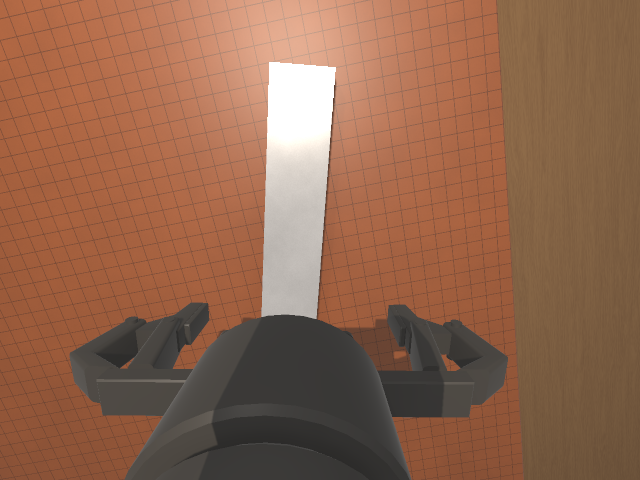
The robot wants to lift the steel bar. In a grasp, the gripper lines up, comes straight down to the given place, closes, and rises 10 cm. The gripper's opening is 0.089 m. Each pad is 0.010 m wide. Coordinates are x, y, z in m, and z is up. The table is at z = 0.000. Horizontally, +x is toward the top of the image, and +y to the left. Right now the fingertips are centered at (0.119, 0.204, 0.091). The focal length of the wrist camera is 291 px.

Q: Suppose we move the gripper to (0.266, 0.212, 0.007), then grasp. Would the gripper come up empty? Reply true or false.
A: true

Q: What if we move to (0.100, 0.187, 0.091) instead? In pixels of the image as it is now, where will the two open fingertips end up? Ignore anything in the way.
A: (246, 346) and (419, 347)

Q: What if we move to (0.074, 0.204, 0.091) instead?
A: (216, 390) and (383, 392)

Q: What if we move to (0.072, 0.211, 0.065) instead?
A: (219, 362) and (363, 364)

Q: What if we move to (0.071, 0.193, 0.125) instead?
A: (216, 455) and (427, 456)
